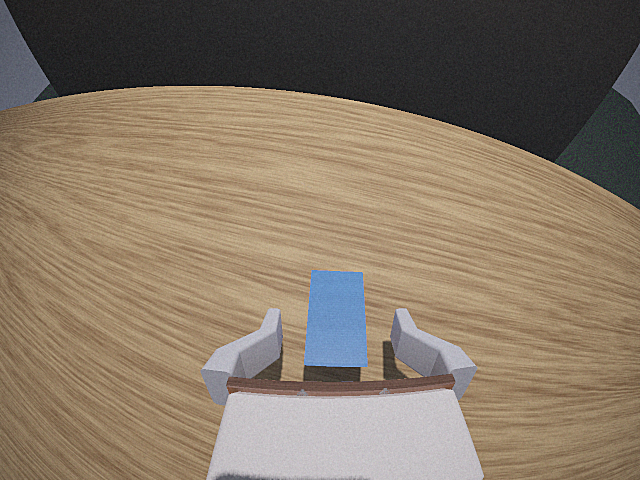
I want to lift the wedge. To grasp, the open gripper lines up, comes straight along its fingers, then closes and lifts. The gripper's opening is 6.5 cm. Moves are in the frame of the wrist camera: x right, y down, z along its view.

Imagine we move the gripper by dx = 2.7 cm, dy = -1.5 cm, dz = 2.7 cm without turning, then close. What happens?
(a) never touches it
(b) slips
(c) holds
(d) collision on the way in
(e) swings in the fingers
d

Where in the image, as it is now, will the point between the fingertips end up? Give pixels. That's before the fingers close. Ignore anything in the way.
(375, 291)

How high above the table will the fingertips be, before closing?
1.2 cm

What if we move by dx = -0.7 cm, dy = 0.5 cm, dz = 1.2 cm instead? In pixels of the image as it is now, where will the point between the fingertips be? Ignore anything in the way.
(325, 327)

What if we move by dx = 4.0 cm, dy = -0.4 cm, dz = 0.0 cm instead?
(404, 317)
